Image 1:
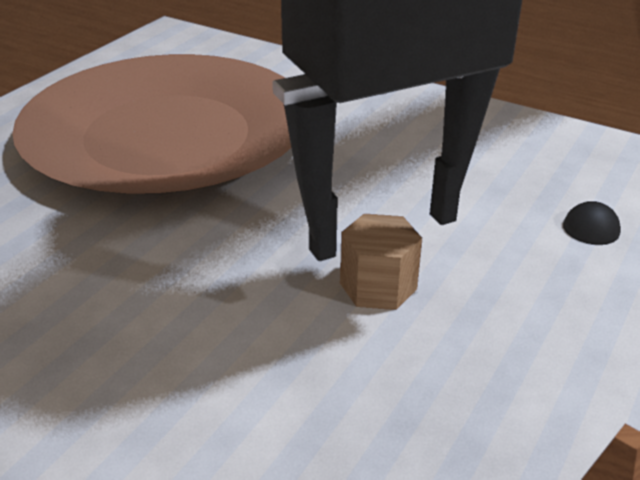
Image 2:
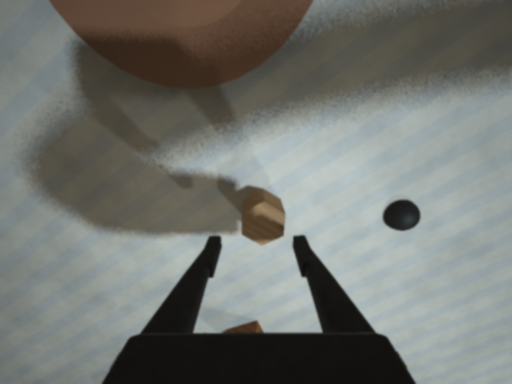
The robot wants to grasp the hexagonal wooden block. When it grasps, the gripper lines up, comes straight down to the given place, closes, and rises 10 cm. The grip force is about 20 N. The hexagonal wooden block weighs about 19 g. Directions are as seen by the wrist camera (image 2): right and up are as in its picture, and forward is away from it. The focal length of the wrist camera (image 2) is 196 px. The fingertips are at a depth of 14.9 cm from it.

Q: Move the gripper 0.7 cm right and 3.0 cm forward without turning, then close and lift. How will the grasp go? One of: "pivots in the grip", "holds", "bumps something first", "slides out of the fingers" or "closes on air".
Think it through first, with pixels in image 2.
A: Open fingertips: (235, 233) and (293, 232)
Their height above the table: 1.1 cm
Way in: clear.
The fingers overlap it by 2.1 cm from their tips.
They meet a corner or a slope.
That's too steep for friction to hold.
Answer: slides out of the fingers
